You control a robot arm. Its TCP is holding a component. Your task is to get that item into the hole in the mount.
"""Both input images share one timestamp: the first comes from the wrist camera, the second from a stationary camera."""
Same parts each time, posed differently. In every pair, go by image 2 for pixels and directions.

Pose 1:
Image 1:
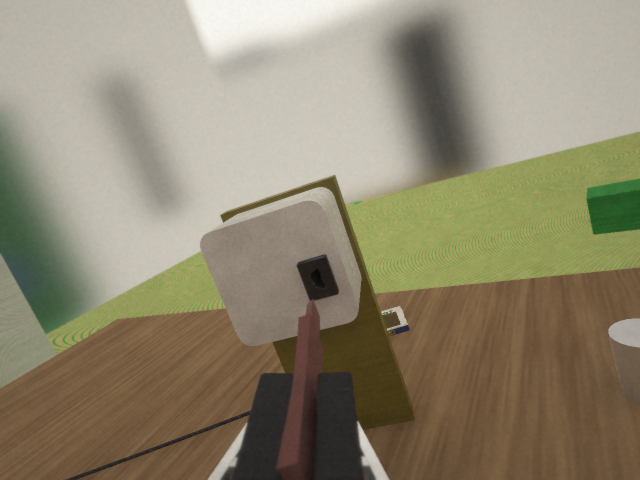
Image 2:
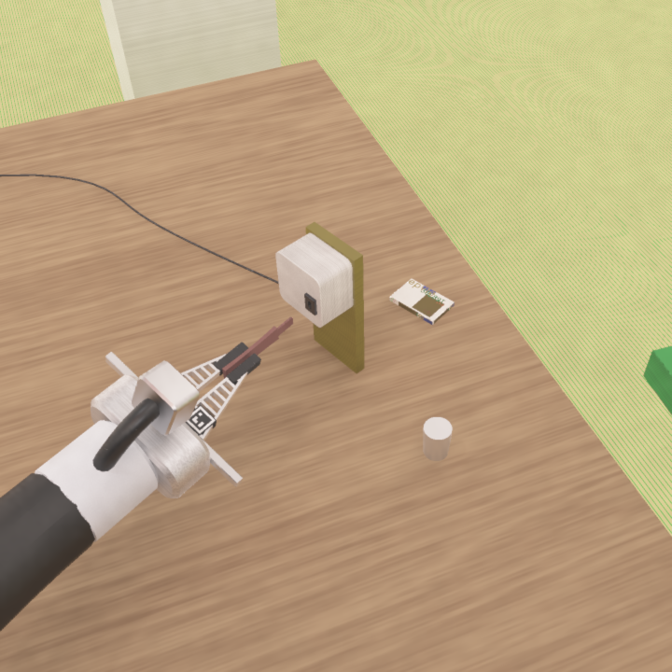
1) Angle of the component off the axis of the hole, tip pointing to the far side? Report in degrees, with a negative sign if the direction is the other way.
+5

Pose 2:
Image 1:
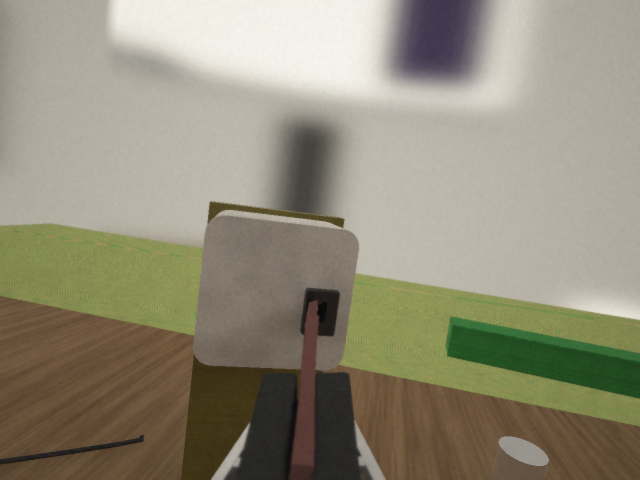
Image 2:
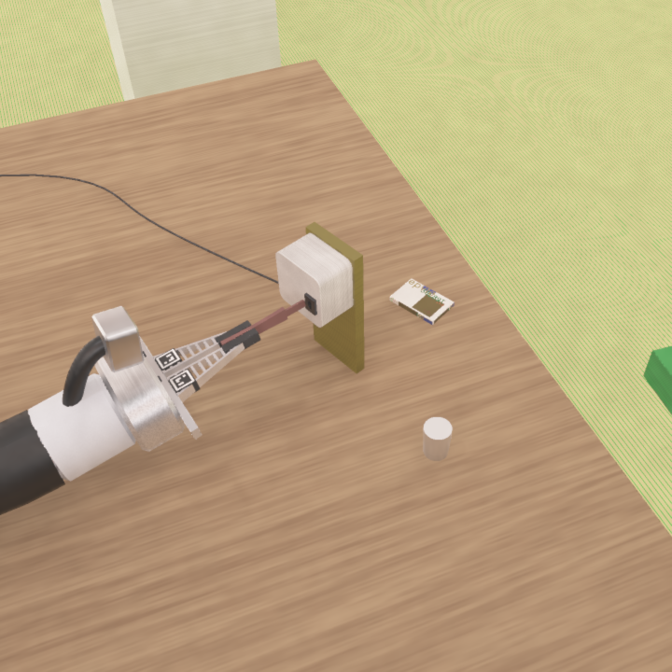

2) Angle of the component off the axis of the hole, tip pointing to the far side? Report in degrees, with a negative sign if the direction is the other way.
-13

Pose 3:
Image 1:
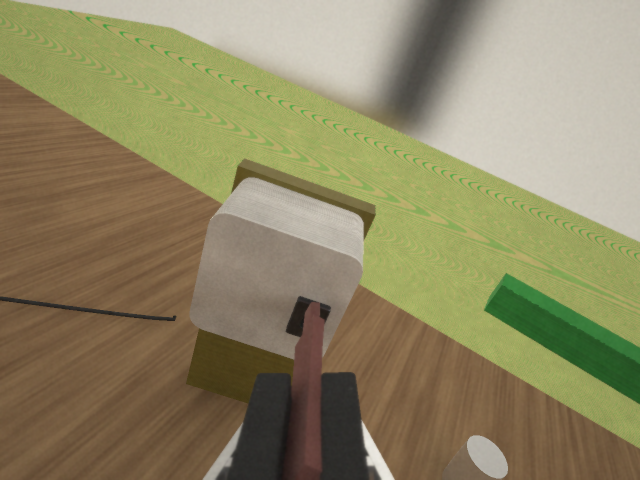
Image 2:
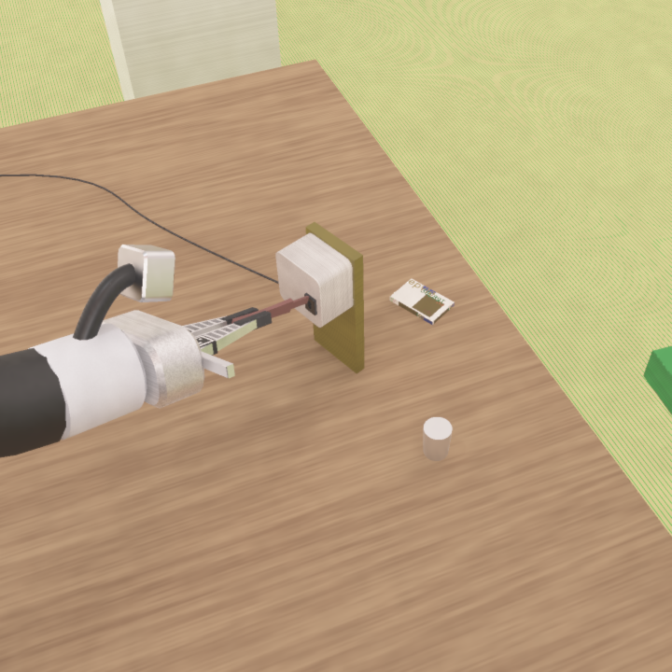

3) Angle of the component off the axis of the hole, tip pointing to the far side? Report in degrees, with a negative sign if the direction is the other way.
+12

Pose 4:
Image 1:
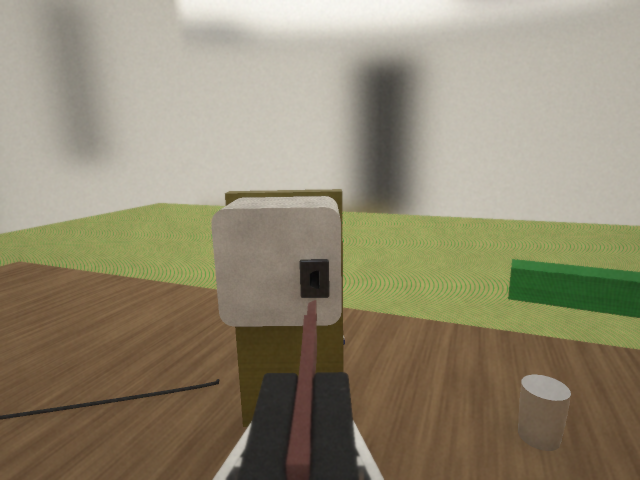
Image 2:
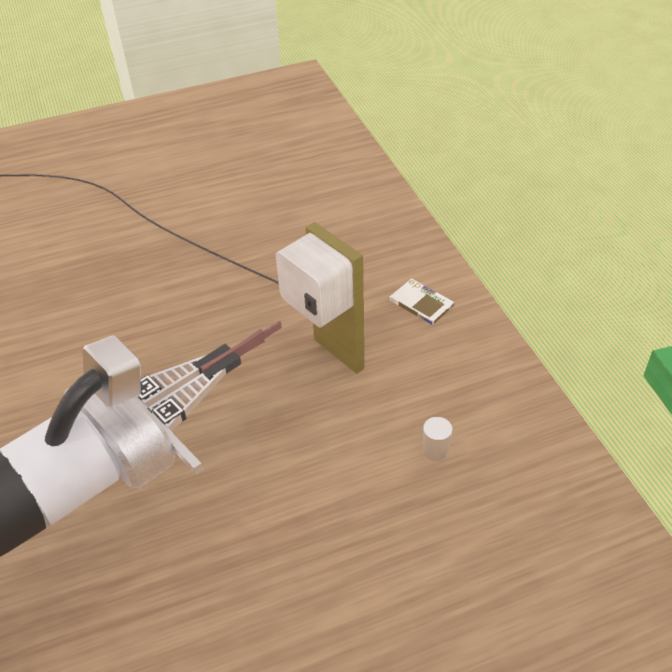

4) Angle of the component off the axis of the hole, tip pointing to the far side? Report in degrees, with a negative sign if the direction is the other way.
0
